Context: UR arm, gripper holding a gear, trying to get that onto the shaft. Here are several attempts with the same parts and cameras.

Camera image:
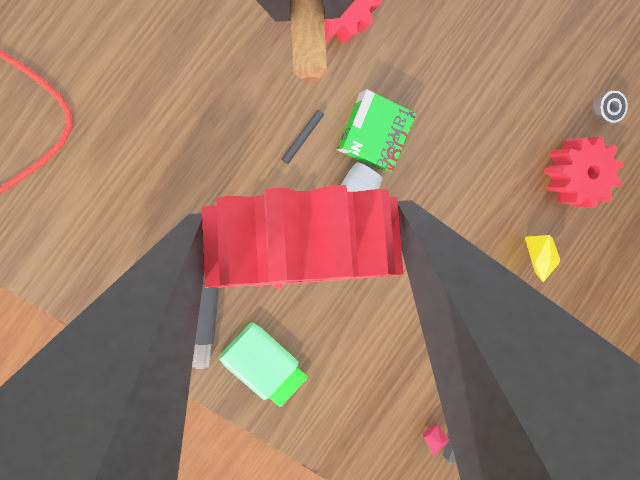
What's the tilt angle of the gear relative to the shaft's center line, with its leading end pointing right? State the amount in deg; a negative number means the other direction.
0

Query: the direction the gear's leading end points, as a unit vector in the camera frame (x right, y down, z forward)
[-0.06, -0.99, 0.11]

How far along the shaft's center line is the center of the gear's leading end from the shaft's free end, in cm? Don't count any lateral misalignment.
3.19 cm

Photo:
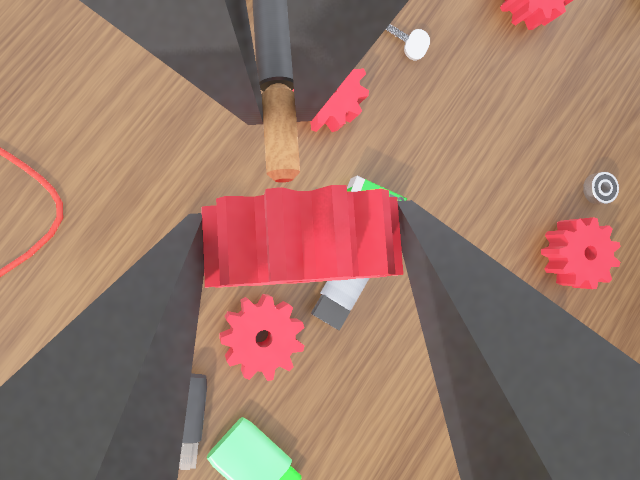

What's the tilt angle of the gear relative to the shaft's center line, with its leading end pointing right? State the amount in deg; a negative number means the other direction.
0

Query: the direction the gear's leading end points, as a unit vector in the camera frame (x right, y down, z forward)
[-0.06, -0.99, 0.11]

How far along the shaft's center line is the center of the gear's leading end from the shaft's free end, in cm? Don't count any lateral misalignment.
0.66 cm

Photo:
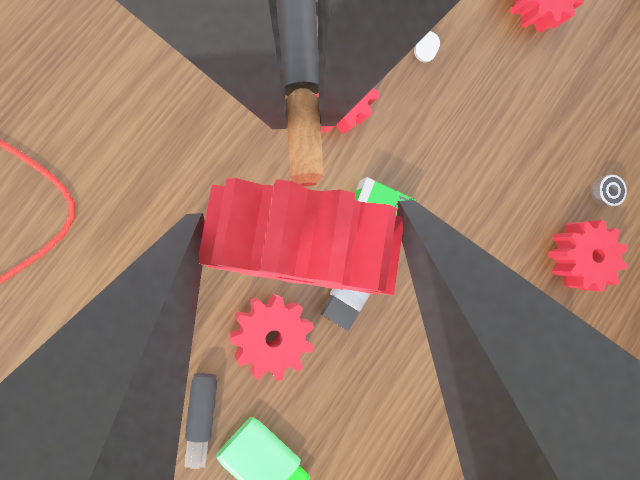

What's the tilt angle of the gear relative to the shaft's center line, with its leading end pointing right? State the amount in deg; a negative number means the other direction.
13

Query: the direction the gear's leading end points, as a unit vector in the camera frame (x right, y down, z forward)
[0.15, -0.98, 0.13]

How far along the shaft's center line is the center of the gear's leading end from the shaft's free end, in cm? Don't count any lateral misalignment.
0.55 cm

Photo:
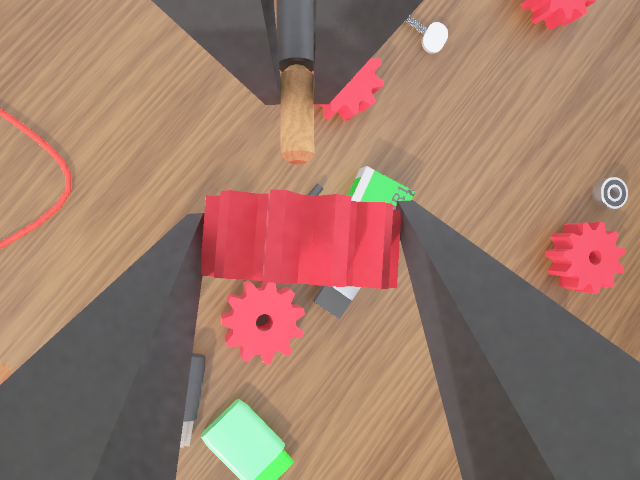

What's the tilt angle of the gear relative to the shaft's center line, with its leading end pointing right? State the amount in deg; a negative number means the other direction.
4

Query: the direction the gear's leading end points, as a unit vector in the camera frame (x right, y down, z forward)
[0.07, -1.00, 0.07]

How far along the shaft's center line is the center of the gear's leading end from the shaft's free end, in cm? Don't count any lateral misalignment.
1.09 cm

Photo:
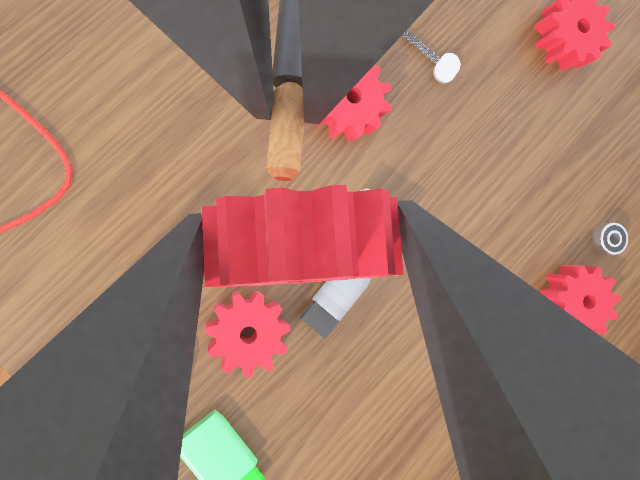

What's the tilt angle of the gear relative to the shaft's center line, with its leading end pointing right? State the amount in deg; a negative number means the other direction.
-9

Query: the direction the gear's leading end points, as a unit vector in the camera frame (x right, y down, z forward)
[-0.06, -0.99, 0.11]

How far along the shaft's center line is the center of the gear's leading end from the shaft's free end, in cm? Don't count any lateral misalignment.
0.62 cm

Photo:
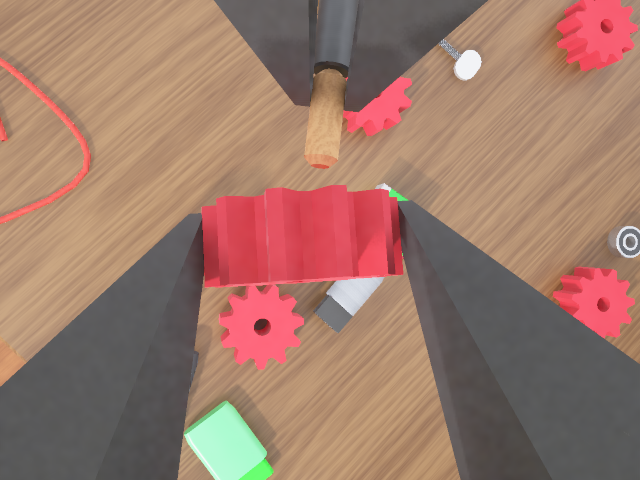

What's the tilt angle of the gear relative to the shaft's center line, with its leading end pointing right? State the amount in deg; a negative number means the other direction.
-10

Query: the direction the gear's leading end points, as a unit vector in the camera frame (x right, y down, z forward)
[-0.06, -0.99, 0.11]

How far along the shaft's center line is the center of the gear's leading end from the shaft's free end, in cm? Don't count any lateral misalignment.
0.99 cm

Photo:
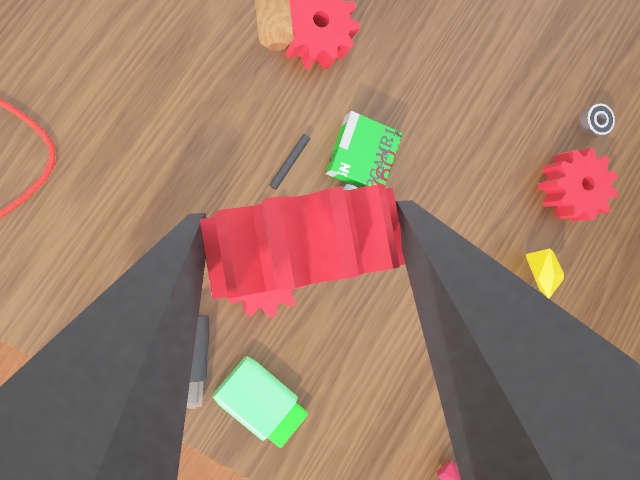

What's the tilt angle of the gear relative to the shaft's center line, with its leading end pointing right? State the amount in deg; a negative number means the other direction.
-4

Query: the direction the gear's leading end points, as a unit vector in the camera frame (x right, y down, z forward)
[-0.17, -0.98, 0.05]

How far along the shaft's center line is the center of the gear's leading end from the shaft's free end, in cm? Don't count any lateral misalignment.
3.91 cm

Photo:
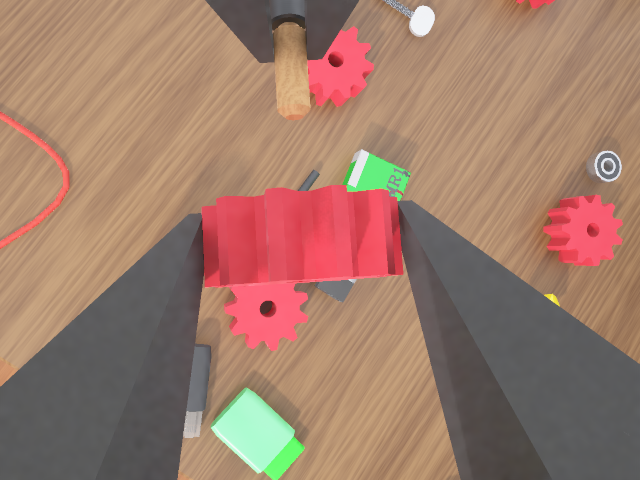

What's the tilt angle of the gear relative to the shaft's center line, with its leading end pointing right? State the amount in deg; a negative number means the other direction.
0

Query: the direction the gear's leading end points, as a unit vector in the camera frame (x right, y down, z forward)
[-0.06, -0.99, 0.11]

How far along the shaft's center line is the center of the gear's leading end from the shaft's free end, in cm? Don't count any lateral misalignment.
2.28 cm
